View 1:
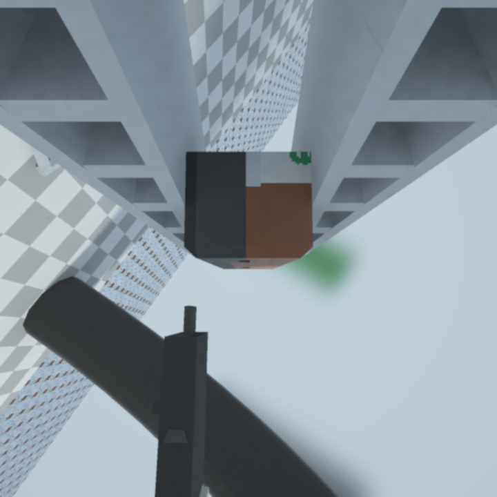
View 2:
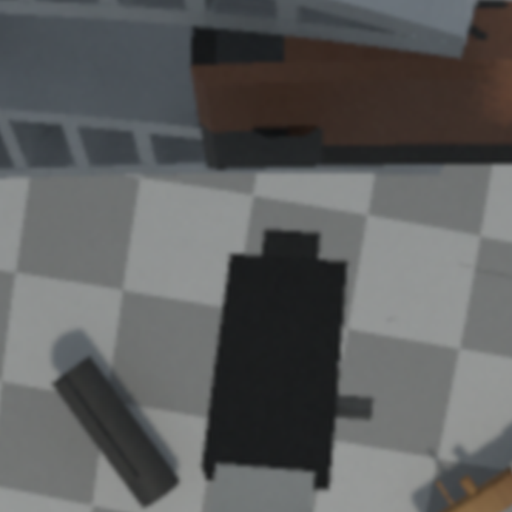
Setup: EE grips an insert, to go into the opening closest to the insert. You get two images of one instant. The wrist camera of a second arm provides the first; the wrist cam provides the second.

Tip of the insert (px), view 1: (190, 306)
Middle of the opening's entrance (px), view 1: (244, 261)
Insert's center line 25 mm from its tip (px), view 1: (183, 465)
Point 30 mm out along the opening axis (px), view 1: (244, 440)
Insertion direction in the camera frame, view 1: [0.00, -1.00, 0.10]
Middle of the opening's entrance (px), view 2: (284, 131)
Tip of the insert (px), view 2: (292, 233)
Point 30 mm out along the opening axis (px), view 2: (289, 371)
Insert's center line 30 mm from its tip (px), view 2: (266, 475)
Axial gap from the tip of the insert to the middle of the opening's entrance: 8 mm
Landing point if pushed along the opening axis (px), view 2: (291, 179)
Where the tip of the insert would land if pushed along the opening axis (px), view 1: (191, 261)
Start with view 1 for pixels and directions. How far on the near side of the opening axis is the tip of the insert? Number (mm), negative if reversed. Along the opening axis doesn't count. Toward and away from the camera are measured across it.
-1
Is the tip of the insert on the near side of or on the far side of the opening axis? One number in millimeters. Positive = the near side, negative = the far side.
-1
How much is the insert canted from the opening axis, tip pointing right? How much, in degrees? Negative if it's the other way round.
1.0
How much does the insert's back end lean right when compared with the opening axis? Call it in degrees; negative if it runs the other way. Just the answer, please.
-1.0
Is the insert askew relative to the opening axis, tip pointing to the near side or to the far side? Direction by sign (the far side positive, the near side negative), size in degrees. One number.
6.2
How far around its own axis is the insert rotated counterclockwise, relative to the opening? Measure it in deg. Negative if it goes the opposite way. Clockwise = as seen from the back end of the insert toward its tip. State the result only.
-0.3
